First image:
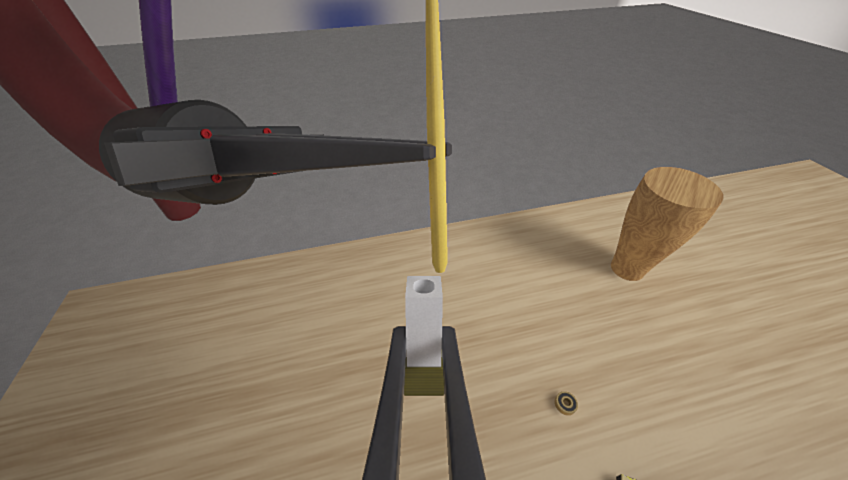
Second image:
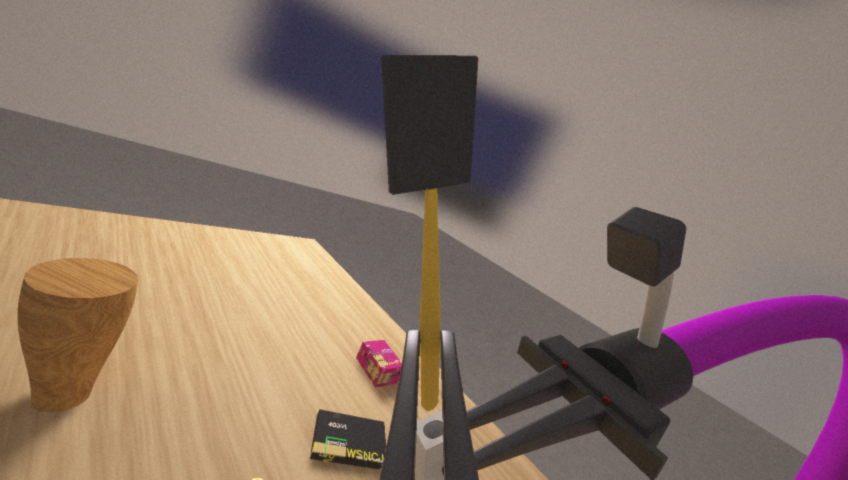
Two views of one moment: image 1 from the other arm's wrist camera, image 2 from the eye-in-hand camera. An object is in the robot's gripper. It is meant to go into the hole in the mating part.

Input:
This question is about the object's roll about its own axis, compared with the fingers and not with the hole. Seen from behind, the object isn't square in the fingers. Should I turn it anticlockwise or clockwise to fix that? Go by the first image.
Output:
clockwise
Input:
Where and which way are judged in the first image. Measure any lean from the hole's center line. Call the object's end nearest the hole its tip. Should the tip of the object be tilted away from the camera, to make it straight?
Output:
Yes
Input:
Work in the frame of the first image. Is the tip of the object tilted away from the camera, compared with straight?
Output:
No
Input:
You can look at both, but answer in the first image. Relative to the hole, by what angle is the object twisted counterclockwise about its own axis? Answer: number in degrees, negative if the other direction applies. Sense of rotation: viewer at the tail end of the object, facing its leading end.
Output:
-3
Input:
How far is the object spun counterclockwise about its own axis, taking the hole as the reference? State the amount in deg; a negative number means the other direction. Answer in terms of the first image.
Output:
-3
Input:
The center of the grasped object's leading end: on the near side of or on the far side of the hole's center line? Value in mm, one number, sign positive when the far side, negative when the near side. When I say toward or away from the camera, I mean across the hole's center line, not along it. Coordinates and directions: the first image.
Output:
-0.3
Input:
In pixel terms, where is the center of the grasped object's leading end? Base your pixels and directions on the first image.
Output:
[440, 270]
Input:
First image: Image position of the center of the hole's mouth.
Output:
[424, 286]
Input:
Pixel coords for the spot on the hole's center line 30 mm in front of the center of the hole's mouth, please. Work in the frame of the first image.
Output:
[424, 220]
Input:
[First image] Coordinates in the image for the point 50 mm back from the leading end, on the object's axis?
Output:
[436, 146]
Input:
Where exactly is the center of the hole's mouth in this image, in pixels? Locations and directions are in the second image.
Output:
[434, 429]
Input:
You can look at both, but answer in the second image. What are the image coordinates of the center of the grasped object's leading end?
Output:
[429, 407]
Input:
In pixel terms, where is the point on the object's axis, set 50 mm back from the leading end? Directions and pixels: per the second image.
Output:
[430, 334]
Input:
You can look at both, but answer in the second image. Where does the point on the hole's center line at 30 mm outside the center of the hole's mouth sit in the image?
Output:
[438, 385]
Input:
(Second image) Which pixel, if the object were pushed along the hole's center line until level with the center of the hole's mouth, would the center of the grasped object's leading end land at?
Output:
[428, 417]
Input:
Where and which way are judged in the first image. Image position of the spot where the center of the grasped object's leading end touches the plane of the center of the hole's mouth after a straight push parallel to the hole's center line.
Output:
[439, 286]
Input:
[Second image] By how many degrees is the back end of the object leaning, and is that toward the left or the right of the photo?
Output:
2°, toward the left.
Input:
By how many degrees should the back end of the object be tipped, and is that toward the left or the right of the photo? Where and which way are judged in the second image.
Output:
2°, toward the right.
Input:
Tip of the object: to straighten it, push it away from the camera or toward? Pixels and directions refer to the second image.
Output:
Toward
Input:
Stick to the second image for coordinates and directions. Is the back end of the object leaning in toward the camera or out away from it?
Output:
toward
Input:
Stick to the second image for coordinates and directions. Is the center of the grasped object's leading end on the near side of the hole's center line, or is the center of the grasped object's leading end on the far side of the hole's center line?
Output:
Far side
